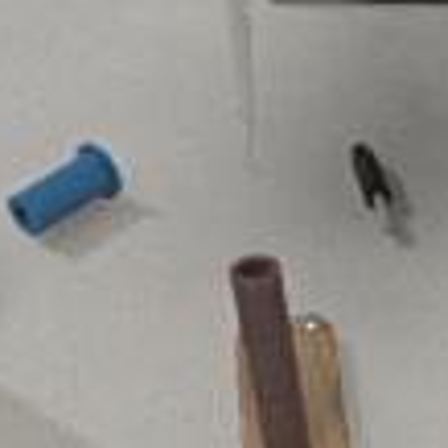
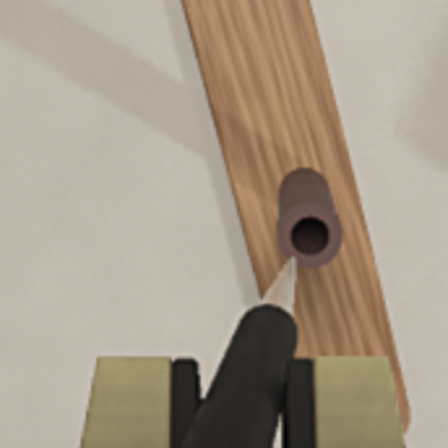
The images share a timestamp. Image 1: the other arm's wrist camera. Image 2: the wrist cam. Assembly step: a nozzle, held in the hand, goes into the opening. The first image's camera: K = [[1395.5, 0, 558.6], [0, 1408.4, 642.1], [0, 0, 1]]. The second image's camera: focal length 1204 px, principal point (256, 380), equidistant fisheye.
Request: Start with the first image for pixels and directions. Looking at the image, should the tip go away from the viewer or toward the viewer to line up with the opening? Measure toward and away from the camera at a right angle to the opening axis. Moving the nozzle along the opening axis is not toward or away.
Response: Away
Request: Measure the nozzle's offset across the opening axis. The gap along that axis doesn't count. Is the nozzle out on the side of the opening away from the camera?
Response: No
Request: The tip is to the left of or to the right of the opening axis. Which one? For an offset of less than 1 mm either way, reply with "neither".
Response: Right
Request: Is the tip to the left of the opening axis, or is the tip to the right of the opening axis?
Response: Right
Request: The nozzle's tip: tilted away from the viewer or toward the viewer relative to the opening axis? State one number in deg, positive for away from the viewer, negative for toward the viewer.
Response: 1
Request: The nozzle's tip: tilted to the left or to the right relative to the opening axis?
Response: Left
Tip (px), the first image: (253, 175)
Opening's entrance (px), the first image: (254, 269)
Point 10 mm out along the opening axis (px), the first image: (247, 227)
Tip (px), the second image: (292, 260)
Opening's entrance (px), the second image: (310, 236)
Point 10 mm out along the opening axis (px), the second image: (311, 246)
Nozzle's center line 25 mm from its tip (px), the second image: (281, 294)
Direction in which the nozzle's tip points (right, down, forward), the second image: [0.09, -0.28, 0.96]
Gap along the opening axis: 22 mm
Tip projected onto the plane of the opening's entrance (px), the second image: (291, 236)
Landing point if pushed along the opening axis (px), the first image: (269, 269)
